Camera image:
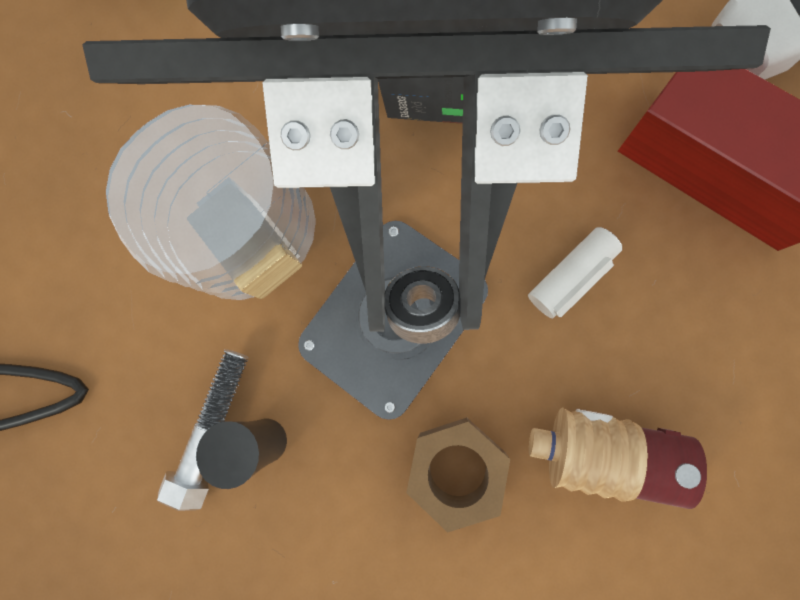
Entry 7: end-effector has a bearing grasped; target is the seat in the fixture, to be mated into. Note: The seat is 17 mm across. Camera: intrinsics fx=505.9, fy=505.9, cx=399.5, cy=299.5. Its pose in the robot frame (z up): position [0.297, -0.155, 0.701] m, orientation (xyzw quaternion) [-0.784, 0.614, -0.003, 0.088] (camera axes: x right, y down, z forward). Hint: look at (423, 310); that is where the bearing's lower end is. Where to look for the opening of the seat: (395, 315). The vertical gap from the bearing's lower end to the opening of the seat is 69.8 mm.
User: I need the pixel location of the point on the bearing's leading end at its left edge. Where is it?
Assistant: (387, 311)
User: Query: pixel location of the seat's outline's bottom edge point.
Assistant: (395, 339)
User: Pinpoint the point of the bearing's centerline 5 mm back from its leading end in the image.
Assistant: (421, 298)
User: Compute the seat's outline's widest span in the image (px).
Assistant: 47 px
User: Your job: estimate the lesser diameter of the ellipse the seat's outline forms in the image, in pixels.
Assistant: 46 px
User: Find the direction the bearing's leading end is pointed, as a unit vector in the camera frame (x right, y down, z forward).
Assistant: [0.12, 0.52, 0.85]
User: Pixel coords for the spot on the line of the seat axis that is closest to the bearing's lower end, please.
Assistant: (359, 280)
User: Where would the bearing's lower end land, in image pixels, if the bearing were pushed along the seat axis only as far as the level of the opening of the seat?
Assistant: (434, 334)
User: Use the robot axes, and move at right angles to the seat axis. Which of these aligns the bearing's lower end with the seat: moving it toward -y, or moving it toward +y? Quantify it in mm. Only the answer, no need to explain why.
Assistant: +y, 15.4 mm
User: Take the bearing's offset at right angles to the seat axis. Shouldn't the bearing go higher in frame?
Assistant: Yes
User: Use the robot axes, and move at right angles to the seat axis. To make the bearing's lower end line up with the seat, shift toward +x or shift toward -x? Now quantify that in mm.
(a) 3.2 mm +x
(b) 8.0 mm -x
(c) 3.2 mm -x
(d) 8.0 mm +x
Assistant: a
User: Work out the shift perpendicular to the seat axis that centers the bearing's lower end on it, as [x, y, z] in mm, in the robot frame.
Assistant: [3.2, 15.4, 0.0]
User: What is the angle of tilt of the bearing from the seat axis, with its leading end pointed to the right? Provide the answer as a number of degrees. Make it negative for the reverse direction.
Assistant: 2
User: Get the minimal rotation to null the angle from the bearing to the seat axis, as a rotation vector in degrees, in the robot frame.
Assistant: [7, -22, 0]
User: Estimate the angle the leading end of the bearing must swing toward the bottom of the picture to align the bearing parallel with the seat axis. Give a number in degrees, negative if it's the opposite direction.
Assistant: -23
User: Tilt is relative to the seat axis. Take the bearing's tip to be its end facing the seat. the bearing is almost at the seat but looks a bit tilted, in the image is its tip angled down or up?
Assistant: its tip is angled down.
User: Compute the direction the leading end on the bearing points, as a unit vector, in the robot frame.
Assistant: [-0.37, -0.12, -0.92]
